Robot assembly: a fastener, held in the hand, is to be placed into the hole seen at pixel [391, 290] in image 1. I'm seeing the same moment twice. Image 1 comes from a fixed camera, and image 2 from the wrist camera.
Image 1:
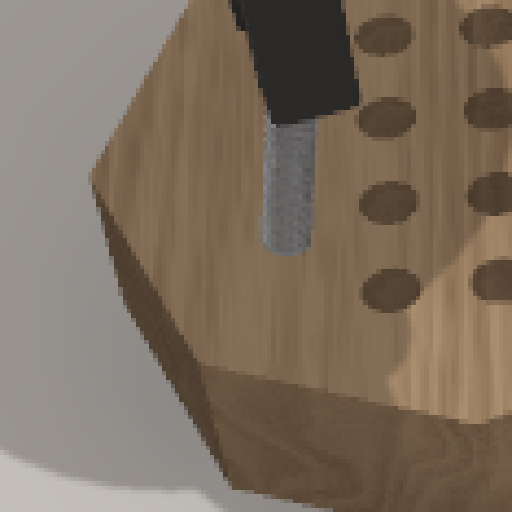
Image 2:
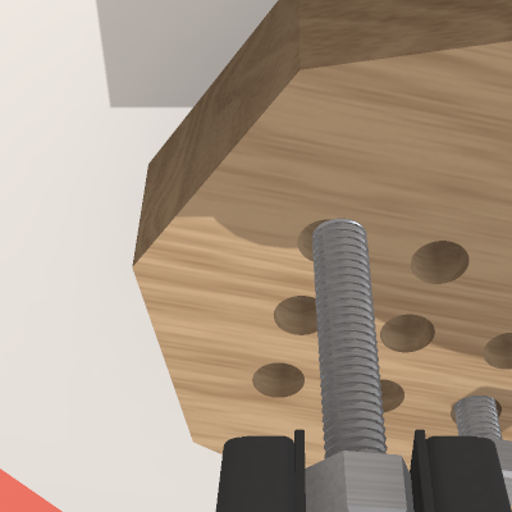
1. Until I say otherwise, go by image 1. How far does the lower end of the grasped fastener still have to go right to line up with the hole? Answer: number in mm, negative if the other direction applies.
11
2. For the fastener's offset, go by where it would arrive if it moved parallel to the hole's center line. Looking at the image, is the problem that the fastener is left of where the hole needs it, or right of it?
It's left of it.
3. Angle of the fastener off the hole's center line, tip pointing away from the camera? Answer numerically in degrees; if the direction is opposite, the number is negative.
-3.0
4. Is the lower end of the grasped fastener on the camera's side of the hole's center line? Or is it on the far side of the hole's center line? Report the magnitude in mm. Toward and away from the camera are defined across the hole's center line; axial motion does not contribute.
0 mm
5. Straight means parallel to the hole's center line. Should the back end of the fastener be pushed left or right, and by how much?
Left, 11.8°
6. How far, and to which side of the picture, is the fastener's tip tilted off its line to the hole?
11.8° to the left
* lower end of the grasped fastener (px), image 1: (285, 241)
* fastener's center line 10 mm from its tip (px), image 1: (288, 172)
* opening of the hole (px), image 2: (327, 242)
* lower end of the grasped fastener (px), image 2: (339, 234)
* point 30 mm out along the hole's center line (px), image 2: (335, 436)
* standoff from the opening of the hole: 11 mm
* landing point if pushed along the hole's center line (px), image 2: (335, 171)
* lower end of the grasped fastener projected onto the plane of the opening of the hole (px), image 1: (301, 309)
